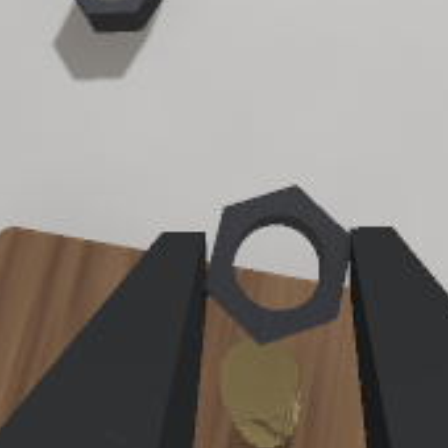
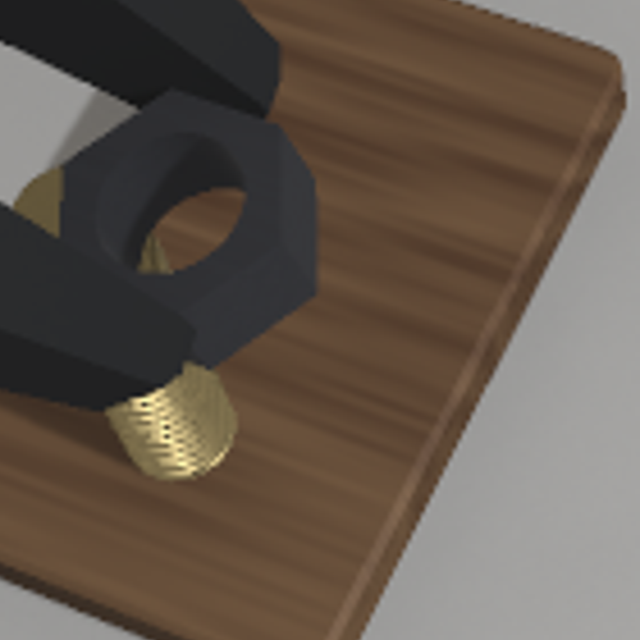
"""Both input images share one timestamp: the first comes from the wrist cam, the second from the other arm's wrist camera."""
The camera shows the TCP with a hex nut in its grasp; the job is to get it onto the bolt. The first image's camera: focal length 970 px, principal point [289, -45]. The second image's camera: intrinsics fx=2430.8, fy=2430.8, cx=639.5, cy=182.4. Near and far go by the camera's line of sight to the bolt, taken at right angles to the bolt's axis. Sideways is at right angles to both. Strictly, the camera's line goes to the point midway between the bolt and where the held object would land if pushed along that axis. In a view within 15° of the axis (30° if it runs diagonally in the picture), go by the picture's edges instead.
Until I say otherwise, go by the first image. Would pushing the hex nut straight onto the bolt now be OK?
Not yet. Swing the hex nut's upper end 4° left and 7° up in the image, pivoting on its lower end. Shift the hex nut 2.2 mm left and 12.1 mm down in the image. Then push it straight on.
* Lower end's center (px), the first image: [276, 269]
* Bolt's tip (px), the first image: [258, 375]
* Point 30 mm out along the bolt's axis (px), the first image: [247, 327]
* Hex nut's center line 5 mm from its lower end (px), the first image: [278, 264]
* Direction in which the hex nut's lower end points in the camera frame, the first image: [-0.06, 0.41, 0.91]
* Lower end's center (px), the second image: [211, 256]
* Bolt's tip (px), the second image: [71, 215]
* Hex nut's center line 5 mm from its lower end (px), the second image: [187, 224]
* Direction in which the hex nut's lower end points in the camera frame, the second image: [0.19, 0.47, 0.86]
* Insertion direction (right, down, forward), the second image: [0.05, 0.51, 0.86]
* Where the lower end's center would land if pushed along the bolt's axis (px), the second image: [217, 269]
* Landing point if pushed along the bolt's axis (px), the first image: [276, 273]
